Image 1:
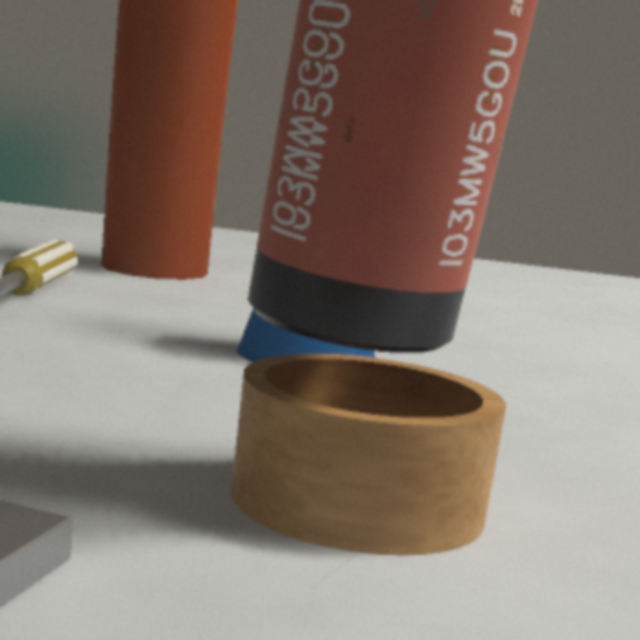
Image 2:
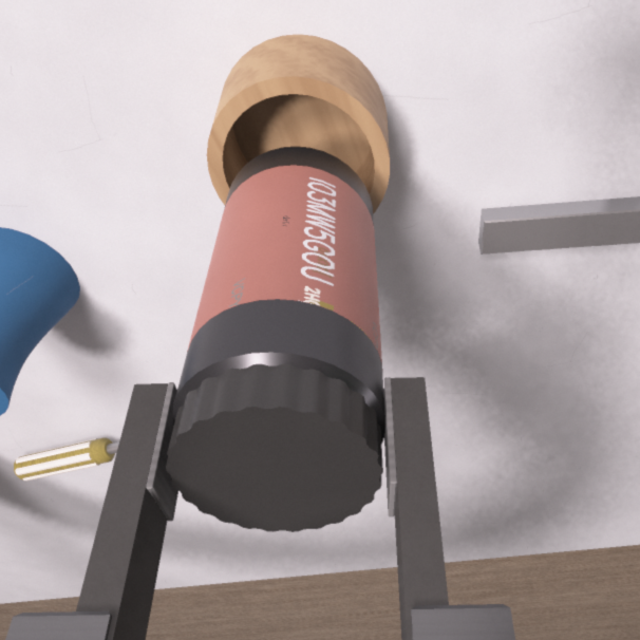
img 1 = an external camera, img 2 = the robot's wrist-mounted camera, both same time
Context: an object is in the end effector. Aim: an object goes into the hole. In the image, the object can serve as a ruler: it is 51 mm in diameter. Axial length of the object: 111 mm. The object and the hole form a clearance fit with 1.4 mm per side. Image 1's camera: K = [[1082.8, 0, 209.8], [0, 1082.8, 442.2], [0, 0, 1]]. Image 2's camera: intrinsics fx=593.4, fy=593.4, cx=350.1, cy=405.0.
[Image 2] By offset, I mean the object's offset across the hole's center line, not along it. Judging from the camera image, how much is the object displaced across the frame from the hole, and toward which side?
2.1 mm toward the right
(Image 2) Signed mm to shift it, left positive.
2.1 mm
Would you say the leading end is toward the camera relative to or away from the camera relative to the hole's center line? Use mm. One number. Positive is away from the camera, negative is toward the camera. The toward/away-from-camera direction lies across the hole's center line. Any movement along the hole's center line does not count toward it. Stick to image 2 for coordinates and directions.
+8.0
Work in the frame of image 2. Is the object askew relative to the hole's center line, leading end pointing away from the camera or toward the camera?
Away
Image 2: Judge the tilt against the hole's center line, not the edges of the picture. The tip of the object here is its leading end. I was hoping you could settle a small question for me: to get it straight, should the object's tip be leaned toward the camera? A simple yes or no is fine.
Yes
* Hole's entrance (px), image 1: (372, 385)
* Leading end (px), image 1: (348, 323)
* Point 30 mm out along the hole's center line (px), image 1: (390, 264)
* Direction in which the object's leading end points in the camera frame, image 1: [-0.16, 0.92, 0.35]
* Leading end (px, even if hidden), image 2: (300, 215)
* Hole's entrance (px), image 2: (299, 171)
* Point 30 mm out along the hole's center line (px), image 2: (293, 223)
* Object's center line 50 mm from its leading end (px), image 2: (292, 305)
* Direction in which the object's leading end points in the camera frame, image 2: [-0.01, -0.74, 0.67]
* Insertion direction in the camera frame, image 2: [0.01, -0.80, 0.60]
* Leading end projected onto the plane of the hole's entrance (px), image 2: (302, 191)
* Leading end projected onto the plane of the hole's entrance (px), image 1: (340, 379)
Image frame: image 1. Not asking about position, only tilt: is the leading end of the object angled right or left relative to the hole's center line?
Left
